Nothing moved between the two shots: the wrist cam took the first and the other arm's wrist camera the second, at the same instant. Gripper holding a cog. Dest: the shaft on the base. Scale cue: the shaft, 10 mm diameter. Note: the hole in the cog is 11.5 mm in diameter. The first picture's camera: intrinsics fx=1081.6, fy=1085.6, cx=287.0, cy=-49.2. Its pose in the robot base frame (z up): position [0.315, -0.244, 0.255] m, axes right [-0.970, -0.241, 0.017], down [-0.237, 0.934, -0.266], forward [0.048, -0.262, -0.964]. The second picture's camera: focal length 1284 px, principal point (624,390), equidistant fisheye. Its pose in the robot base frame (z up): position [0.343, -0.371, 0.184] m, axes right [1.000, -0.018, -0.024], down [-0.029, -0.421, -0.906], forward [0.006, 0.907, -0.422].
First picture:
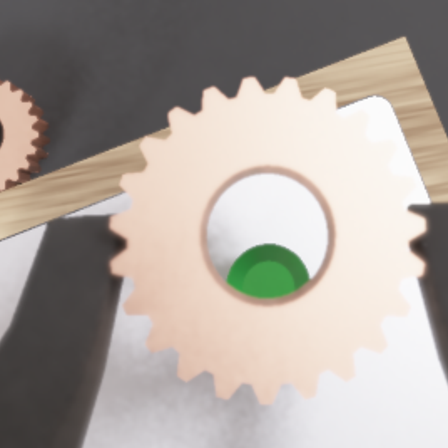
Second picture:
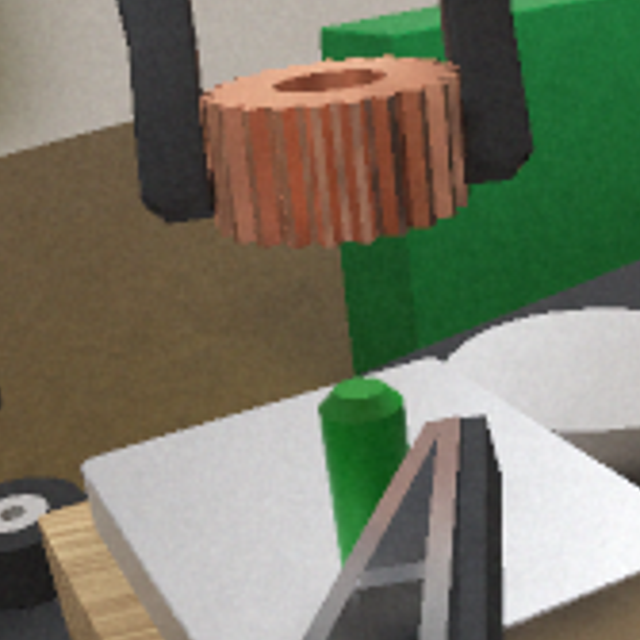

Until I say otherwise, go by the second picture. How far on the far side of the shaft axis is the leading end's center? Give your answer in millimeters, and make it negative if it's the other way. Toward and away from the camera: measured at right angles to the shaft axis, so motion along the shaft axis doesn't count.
-6
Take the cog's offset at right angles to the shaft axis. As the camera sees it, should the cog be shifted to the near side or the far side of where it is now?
the far side
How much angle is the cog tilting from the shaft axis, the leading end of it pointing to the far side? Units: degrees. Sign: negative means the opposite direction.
0
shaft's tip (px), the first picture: (268,288)
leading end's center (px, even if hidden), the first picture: (266,235)
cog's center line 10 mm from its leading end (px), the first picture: (267,235)
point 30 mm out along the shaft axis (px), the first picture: (268,299)
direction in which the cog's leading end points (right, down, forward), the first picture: [-0.03, 0.26, 0.97]
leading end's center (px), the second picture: (342,208)
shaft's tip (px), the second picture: (359,387)
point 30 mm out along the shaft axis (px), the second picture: (331,128)
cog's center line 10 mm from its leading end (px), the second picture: (332,113)
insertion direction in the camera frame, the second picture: [0.02, 0.91, 0.42]
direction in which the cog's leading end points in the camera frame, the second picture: [0.03, 0.91, 0.42]
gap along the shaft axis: 23 mm
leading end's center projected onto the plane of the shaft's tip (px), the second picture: (364,407)
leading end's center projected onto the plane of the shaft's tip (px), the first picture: (267,238)
